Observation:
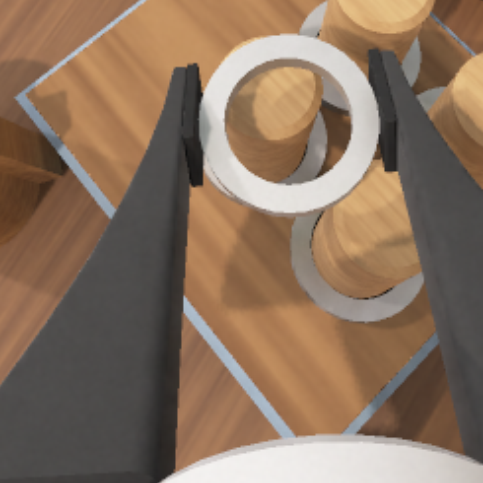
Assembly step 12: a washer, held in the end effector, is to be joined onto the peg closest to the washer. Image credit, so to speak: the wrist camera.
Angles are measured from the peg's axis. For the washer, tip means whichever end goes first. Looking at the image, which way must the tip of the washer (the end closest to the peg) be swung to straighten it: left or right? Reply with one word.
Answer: left
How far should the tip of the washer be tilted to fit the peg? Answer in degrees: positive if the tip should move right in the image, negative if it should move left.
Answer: -5°
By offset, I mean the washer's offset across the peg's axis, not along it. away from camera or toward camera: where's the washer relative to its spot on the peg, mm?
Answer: toward camera, 12.2 mm
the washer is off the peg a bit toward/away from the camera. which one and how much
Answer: toward, 12.2 mm
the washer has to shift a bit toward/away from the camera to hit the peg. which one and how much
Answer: away, 12.2 mm
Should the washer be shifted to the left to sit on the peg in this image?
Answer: Yes
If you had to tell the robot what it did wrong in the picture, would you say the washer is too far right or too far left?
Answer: I'd say it's too far right.
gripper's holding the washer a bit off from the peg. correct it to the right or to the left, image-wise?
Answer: to the left
